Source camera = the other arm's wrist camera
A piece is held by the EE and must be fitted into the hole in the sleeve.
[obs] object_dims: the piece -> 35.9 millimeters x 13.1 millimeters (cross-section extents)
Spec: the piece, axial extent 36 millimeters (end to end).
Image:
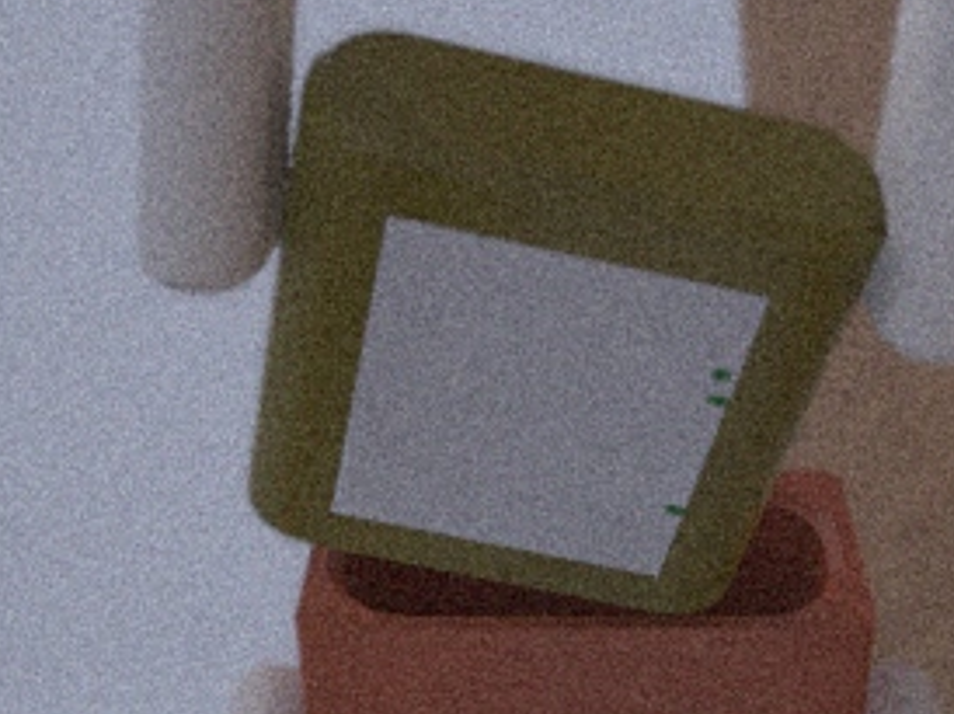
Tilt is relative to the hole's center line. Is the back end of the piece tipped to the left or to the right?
right

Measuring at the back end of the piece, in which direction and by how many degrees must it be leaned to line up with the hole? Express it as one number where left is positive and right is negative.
+12°

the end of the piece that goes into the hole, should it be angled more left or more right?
right

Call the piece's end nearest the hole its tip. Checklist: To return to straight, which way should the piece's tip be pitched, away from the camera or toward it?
The tip should be pitched 12° toward the camera.

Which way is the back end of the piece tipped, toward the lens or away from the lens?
Toward the lens

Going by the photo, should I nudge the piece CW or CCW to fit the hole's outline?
Nudge it 2° CCW.

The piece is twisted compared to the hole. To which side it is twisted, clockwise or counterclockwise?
Clockwise

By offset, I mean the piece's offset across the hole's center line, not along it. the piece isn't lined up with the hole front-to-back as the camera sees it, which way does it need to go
back, away from the camera

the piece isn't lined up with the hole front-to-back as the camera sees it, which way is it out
forward, toward the camera

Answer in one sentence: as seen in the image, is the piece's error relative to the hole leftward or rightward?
Its error is leftward.
